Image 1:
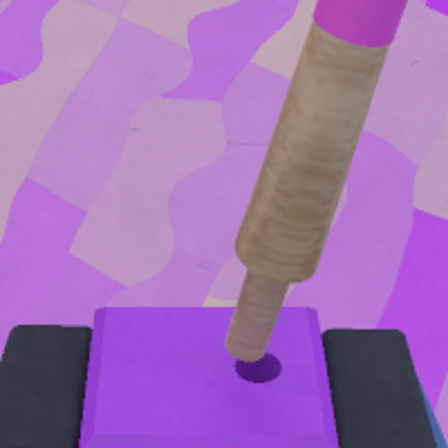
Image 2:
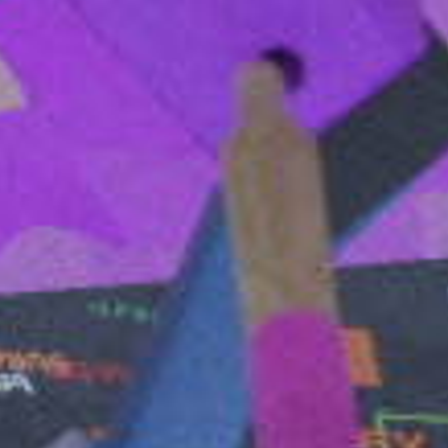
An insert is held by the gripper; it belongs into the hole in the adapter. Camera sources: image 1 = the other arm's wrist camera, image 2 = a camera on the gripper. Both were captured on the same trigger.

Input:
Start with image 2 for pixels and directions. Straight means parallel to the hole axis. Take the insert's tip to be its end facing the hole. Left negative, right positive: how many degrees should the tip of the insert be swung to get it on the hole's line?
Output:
8°

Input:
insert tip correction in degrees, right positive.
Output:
8

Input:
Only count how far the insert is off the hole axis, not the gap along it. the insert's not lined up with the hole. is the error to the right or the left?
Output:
to the left

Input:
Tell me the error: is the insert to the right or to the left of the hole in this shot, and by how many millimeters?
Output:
To the left, 1.6 millimeters

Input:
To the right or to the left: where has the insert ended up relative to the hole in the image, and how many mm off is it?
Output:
To the left, 1.6 mm

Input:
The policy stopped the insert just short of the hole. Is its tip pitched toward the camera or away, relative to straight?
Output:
Its tip is pitched toward the camera.

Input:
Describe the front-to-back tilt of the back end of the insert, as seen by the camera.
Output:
Leaning away from the camera
